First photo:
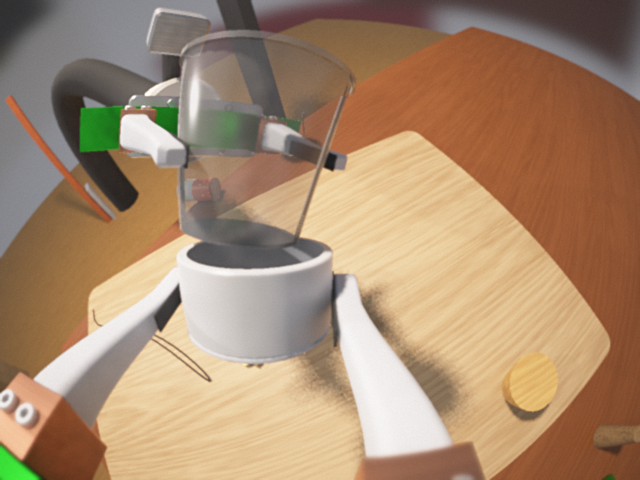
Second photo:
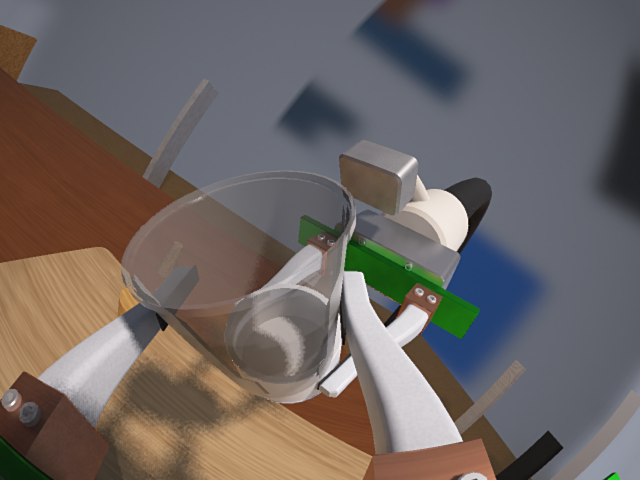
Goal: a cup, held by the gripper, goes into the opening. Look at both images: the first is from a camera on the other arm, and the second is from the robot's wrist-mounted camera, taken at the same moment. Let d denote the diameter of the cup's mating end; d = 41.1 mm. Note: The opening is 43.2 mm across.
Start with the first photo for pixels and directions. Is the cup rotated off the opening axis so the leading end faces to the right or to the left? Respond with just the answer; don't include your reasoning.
Left
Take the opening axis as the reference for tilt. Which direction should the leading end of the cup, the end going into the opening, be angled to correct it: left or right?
right
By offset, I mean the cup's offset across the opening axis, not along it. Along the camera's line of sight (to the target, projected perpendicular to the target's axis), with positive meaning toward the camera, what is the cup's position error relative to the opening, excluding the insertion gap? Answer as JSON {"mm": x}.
{"mm": -10.2}
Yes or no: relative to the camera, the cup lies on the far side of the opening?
Yes
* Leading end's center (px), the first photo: x=239, y=232
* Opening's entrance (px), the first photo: x=254, y=248
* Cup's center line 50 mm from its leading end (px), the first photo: x=263, y=88
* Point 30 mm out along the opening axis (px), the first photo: x=254, y=150
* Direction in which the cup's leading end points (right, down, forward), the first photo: [-0.17, 0.97, 0.19]
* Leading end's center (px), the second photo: x=278, y=348
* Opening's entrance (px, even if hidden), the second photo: x=282, y=328
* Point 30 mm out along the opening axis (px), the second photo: x=273, y=278
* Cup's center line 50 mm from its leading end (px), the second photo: x=237, y=237
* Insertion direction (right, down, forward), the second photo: [0.00, 0.77, 0.64]
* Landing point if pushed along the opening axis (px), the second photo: x=279, y=352
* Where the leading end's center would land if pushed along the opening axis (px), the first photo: x=239, y=242
